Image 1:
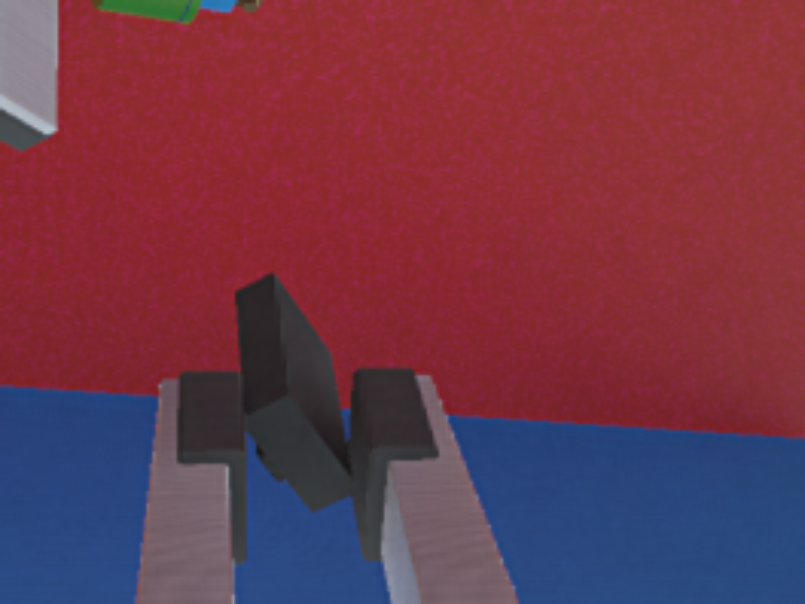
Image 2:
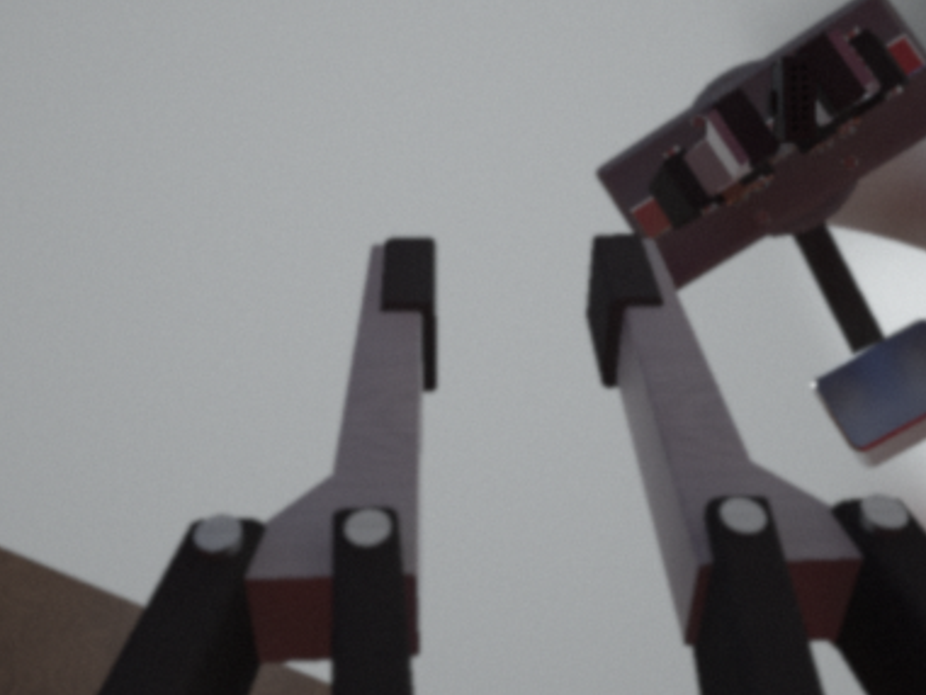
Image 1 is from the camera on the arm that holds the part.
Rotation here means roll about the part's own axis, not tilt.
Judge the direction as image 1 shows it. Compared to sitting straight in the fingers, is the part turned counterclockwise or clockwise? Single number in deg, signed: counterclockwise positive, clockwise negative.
31
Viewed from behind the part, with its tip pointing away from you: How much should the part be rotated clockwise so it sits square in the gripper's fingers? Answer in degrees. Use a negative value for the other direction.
31
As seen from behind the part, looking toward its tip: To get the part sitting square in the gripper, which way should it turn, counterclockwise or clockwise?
Clockwise
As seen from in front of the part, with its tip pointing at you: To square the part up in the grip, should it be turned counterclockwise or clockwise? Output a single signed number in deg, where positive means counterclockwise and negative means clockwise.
31
